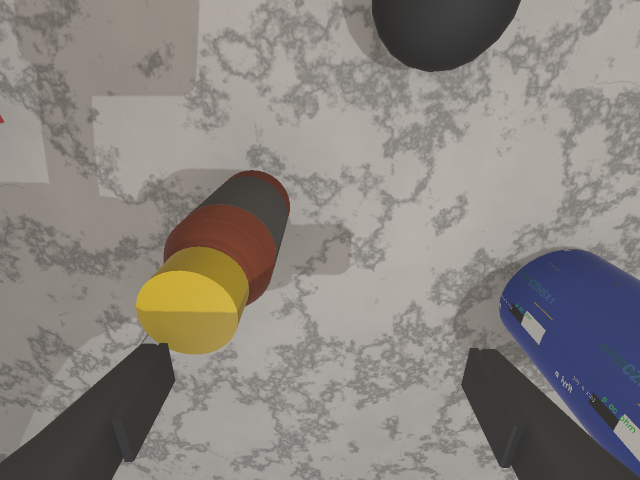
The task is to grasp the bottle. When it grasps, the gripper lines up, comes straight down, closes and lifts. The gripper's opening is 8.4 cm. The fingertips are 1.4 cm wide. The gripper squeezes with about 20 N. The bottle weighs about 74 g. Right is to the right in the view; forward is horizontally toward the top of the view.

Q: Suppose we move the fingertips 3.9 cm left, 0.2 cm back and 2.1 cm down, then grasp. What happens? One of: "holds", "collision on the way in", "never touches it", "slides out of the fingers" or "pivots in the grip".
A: slides out of the fingers
